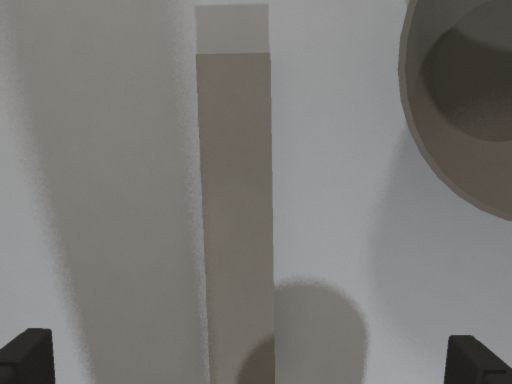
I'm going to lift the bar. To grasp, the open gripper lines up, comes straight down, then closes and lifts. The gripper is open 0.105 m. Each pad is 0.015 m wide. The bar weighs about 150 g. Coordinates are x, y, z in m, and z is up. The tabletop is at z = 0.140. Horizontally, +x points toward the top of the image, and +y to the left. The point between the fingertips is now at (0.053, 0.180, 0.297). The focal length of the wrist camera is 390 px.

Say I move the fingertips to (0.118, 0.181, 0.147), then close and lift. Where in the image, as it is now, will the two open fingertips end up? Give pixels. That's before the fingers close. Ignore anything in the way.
(166, 121) and (335, 124)

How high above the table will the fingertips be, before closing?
0.007 m

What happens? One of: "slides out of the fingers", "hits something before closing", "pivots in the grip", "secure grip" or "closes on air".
secure grip

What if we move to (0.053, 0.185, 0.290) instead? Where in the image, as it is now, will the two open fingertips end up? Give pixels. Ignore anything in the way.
(50, 344) and (415, 350)

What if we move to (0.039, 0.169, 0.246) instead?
(149, 316) and (409, 321)

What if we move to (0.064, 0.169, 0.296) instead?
(95, 322) and (488, 328)

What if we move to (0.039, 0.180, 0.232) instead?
(132, 302) and (370, 306)
